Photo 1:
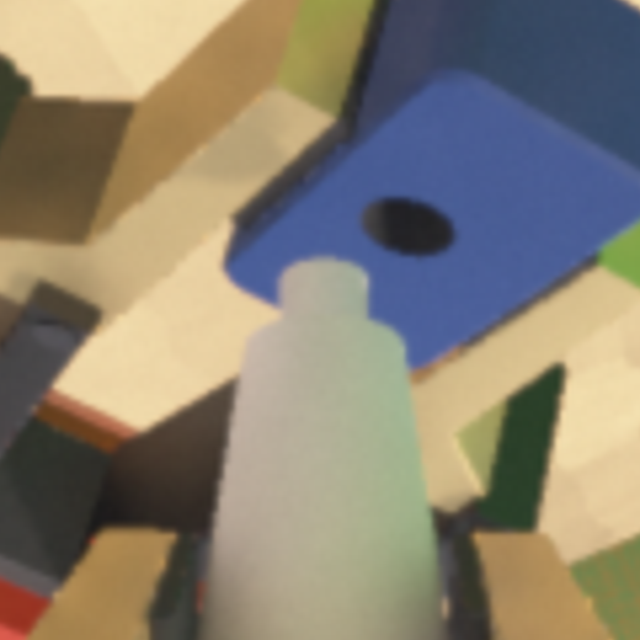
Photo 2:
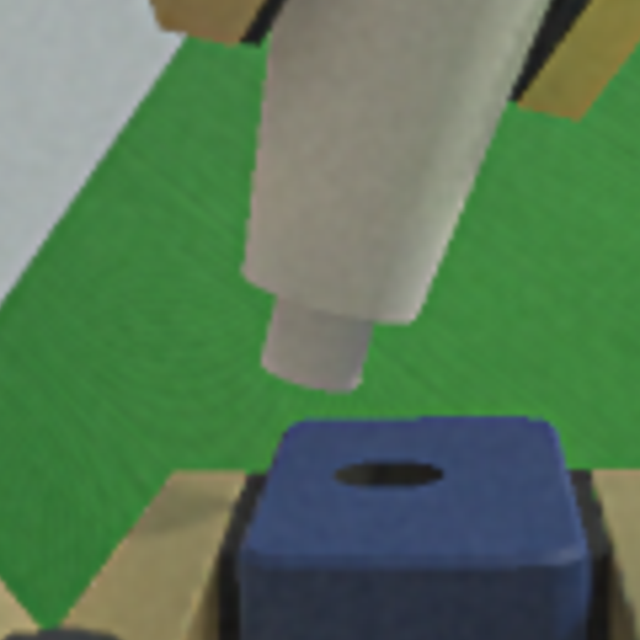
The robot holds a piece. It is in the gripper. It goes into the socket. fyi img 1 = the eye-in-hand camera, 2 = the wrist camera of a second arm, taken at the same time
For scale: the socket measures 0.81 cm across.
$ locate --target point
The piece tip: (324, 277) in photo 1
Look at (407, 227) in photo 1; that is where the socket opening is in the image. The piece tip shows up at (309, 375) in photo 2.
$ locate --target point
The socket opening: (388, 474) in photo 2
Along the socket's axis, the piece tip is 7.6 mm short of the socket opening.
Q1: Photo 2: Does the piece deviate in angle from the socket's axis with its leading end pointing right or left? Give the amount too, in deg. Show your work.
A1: Leading end at (309, 375)
20 mm back along its center line: (380, 102)
If it were straight, that would be at (303, 91)
The difference has a component of 76.4 px right
At about 14.52 px/mm, that's 76.4 / 14.52 = 5.3 mm
Its rear end leans asin(5.3 / 20) = 15° that way, so its leading end points left
So: 15 deg left
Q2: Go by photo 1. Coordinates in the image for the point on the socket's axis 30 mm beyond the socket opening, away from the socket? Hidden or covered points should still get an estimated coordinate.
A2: (328, 545)
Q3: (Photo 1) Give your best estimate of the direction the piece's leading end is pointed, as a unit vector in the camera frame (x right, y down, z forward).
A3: [0.00, -0.92, 0.39]
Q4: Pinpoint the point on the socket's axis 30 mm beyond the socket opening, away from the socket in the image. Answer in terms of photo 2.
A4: (383, 55)
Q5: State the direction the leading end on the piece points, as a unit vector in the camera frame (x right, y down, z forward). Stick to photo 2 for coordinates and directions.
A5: [-0.26, 0.95, 0.16]
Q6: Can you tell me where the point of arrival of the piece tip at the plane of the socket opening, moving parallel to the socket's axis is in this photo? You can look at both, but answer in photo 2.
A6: (310, 479)
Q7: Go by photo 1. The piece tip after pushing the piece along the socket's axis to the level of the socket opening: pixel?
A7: (344, 203)
